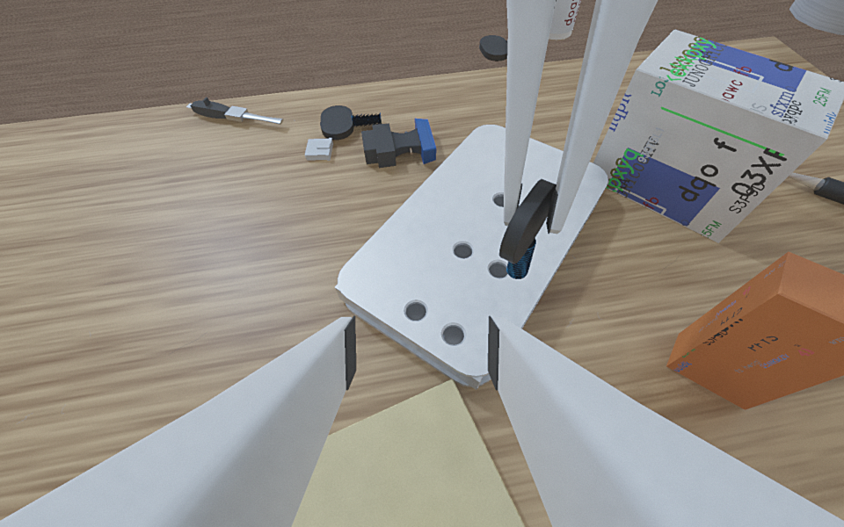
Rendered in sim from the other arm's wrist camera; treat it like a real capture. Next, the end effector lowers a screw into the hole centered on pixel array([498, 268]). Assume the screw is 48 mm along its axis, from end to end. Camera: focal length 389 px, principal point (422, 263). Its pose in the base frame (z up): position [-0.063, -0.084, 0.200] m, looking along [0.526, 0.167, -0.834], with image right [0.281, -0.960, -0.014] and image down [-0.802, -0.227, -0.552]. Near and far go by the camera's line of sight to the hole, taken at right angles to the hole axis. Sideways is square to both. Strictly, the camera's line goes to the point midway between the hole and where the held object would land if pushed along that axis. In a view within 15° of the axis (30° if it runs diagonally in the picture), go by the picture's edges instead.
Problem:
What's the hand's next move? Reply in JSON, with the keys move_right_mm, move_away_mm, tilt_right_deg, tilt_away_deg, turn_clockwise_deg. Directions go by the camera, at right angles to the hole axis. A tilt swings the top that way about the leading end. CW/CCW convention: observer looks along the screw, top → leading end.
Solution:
{"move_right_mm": -8.8, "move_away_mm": 17.7, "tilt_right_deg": 3, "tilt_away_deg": 0, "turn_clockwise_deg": 0}

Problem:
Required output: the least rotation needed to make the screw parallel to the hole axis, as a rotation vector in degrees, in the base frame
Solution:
[3, 0, 0]

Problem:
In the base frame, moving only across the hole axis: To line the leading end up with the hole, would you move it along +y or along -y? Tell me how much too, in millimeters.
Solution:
+y, 7.3 mm

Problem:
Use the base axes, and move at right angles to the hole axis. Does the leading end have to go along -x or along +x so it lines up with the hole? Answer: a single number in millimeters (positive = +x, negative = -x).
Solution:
18.4

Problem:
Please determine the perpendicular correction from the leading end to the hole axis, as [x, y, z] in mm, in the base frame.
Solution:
[18.4, 7.3, 0.0]

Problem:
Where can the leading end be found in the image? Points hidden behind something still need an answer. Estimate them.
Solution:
(517, 270)

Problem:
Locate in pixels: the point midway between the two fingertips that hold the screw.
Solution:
(530, 225)

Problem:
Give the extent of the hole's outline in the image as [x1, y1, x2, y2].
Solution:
[489, 260, 508, 277]

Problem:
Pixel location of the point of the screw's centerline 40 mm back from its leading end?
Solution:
(530, 213)

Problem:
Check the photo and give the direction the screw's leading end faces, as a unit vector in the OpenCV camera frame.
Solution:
[0.07, 0.56, 0.82]

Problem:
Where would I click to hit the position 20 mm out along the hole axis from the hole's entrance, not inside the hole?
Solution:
(504, 247)

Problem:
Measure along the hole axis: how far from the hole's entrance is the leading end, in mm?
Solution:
29.0 mm

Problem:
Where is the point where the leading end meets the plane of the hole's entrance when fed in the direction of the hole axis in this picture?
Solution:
(506, 300)

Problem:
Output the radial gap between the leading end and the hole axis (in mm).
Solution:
19.8 mm
